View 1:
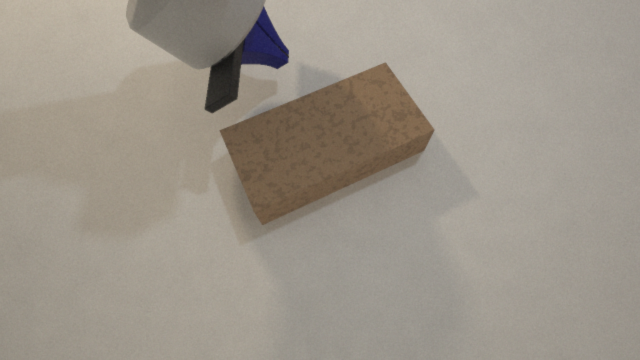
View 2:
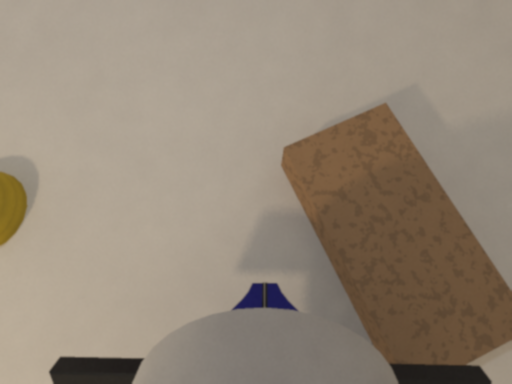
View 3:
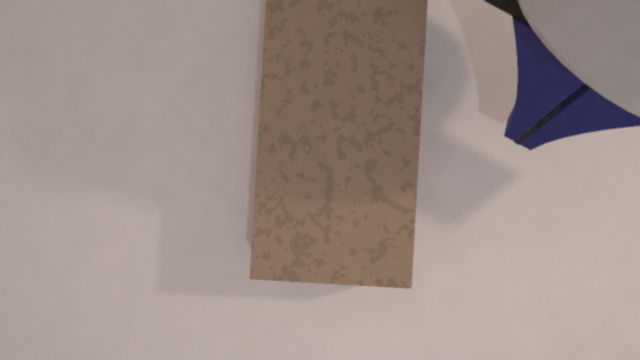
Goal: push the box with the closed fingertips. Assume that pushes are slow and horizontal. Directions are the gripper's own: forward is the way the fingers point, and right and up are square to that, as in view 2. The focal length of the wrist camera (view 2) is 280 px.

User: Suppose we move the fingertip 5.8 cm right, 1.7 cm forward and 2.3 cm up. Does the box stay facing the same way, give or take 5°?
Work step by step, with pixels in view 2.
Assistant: The push goes from (264, 291) to (380, 232).
In view 2, it goes mostly right.
The center of mass is at (385, 232). Projected to the push's height, it's at (392, 230).
The push's line passes through the center of mass.
Pushing right, through the center of mass, slides it with almost no turn.
Answer: Yes
